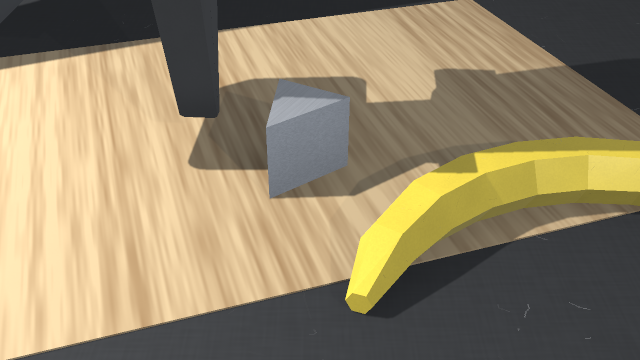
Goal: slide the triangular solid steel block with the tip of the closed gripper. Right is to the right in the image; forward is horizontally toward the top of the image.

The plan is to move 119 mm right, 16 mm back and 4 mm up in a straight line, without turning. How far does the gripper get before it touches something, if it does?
About 28 mm
